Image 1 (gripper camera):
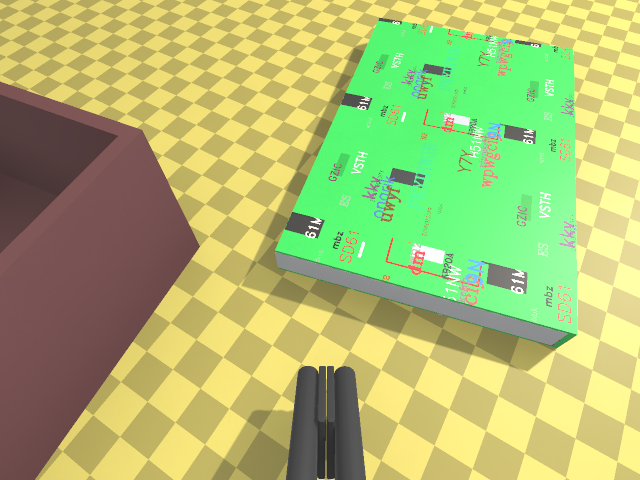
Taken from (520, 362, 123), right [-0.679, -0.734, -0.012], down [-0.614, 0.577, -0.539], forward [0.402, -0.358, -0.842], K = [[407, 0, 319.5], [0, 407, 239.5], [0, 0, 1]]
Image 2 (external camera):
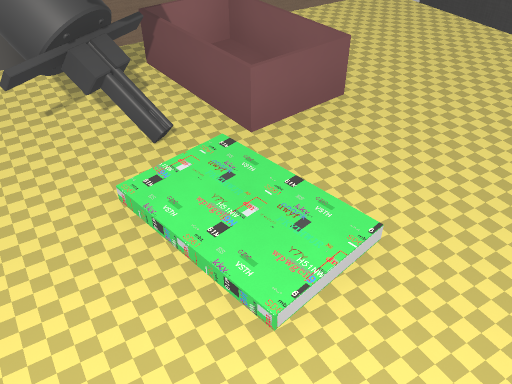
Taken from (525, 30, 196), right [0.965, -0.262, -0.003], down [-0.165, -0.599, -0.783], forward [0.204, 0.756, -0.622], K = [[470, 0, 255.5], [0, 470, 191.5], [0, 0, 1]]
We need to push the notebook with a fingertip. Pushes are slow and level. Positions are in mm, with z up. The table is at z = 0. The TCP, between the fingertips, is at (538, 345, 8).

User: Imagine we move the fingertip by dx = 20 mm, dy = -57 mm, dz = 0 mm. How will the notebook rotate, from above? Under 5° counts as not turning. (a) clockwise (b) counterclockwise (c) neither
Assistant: c

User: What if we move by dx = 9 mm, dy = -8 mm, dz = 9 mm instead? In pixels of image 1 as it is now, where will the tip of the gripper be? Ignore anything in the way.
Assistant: (325, 339)

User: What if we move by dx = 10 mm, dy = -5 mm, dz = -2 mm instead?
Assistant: (315, 355)

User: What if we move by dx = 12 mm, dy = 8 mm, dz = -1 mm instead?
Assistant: (276, 380)

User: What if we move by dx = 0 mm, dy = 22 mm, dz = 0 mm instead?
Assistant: (263, 453)
